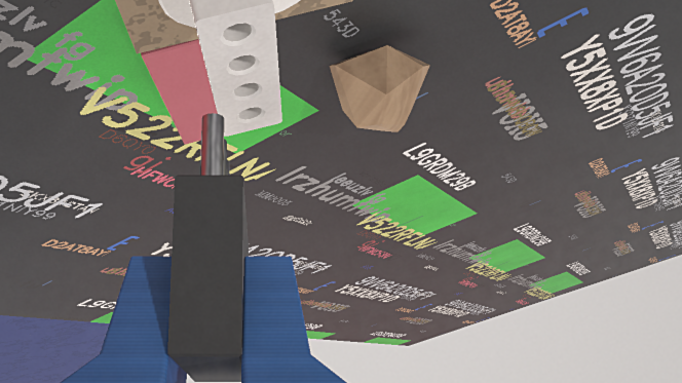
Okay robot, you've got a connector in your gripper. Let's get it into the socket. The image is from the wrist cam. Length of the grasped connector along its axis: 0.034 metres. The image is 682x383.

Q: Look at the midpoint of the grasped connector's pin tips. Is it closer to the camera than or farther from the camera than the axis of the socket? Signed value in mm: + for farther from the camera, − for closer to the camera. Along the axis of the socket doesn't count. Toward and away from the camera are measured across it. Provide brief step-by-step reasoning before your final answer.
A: Leading end at (218, 152), socket at (245, 79)
Gap along the axis ≈ 9.4 mm
Pushed straight in, it lands at (205, 101)
Its miss has a component of 11.4 px farther from the camera
Scale that way ≈ 3.24 px/mm
Offset = 11.4 / 3.24 = 3.5 mm
Answer: 3.5

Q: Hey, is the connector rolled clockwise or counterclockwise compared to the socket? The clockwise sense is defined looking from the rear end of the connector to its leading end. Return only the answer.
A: clockwise

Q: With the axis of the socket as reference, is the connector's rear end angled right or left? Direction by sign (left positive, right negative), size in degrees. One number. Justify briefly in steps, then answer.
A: Leading end at (218, 152)
30 mm back along its center line: (214, 342)
If it were straight, that would be at (263, 334)
The difference has a component of 50.2 px left
At about 6.91 px/mm, that's 50.2 / 6.91 = 7.3 mm
Its rear end leans asin(7.3 / 30) = 14° that way, so its leading end points right
Answer: 14

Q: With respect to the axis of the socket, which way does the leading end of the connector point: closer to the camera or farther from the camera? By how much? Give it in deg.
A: 1 deg closer
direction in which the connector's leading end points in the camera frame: [0.00, -0.95, 0.30]
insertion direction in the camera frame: [-0.24, -0.91, 0.34]
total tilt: 14 deg
